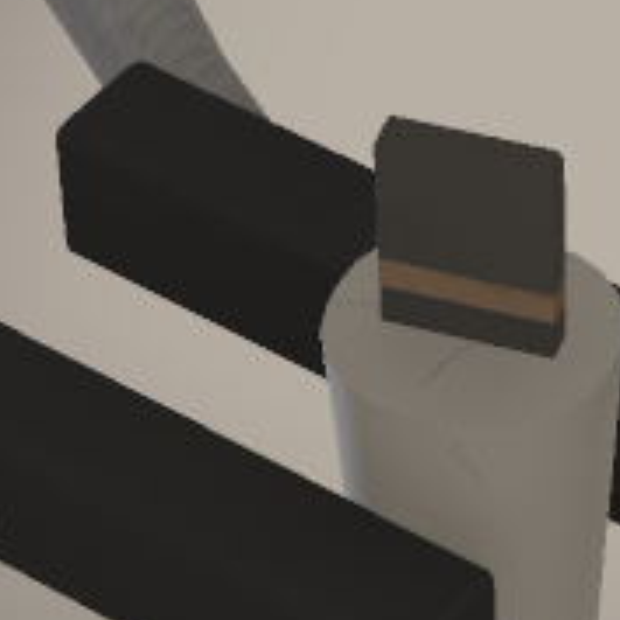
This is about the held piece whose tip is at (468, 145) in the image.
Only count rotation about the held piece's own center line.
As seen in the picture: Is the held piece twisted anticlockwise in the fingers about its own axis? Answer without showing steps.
Yes

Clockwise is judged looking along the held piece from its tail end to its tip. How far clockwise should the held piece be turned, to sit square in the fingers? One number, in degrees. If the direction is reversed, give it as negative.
-17

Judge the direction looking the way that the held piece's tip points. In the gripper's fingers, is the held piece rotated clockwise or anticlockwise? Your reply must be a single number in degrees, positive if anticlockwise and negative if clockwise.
-17
